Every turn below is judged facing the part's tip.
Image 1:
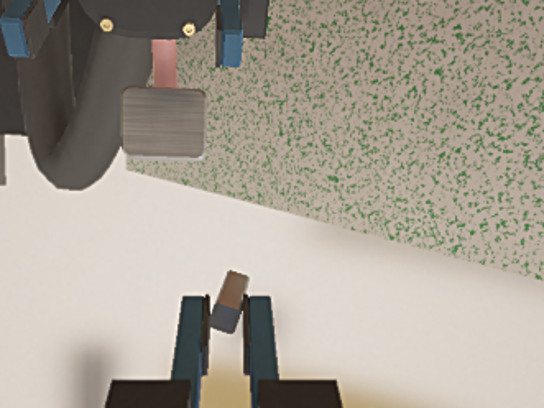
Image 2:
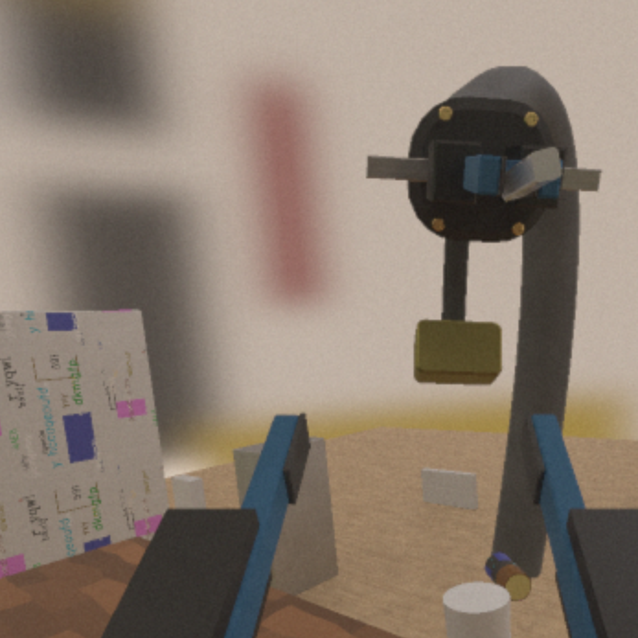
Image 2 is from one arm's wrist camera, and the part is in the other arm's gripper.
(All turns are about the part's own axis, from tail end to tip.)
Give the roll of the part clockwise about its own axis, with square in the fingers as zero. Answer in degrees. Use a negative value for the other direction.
-18
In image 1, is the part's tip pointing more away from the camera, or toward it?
Away
